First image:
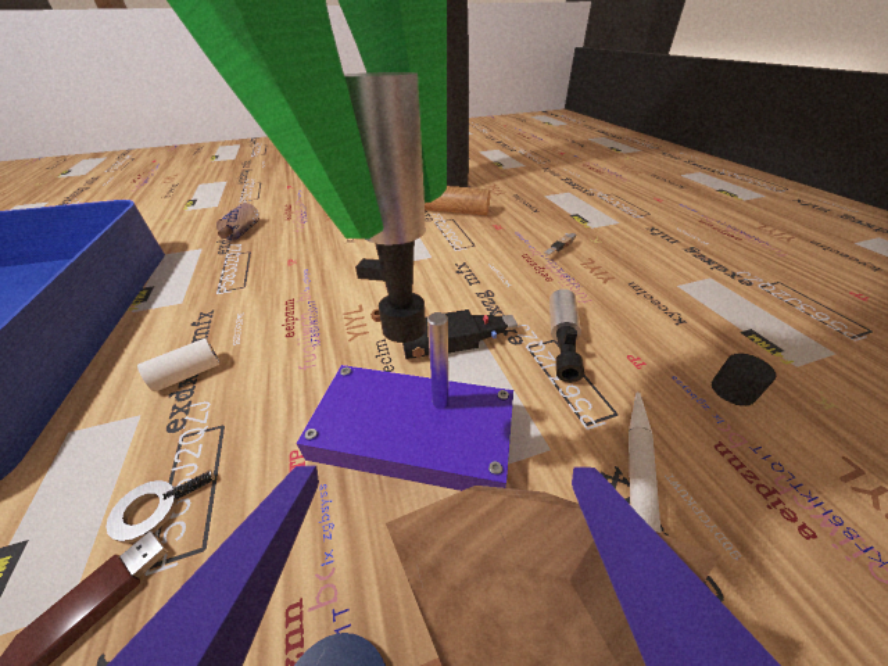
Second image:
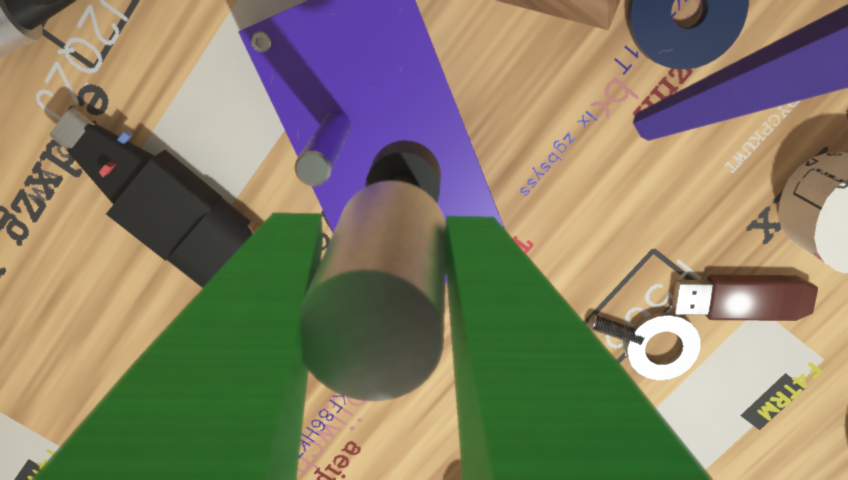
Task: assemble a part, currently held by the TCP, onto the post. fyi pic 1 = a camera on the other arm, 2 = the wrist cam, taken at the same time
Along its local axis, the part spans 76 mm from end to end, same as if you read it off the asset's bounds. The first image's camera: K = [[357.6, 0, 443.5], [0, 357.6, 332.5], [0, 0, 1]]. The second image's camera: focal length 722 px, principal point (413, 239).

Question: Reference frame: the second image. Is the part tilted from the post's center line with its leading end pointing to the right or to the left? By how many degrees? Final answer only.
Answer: 3° right
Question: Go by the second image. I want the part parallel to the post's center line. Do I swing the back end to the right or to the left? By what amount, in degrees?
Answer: 3° right
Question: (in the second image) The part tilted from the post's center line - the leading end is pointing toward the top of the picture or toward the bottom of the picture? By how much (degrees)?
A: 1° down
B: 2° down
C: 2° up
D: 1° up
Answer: C
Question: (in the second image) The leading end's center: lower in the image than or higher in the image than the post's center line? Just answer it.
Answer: higher
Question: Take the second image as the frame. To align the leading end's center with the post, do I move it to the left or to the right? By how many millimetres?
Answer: 22.7 mm left
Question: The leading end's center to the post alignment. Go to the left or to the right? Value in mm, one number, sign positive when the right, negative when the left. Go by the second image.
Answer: -22.7
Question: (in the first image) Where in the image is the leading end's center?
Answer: (404, 329)
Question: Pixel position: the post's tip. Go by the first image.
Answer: (437, 317)
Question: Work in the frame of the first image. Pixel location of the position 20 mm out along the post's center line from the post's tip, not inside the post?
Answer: (435, 277)
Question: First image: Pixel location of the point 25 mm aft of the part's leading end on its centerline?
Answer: (397, 267)
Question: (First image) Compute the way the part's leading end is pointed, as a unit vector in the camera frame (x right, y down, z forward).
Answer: [0.02, 0.79, 0.62]
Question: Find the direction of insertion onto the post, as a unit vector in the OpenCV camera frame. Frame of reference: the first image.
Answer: [0.02, 0.75, 0.66]
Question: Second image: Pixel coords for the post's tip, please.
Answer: (312, 169)
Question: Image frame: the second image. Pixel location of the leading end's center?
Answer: (405, 174)
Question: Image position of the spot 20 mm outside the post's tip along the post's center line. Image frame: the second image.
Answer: (299, 191)
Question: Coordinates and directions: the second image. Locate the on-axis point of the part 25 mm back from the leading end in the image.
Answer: (397, 210)
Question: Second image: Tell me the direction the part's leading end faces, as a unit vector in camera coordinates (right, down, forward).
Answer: [0.05, -0.36, 0.93]
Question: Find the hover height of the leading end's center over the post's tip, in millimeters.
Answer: 10.5
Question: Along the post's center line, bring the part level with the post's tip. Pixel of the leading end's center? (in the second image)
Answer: (406, 163)
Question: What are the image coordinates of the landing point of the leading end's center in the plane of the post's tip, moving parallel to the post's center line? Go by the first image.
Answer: (406, 349)
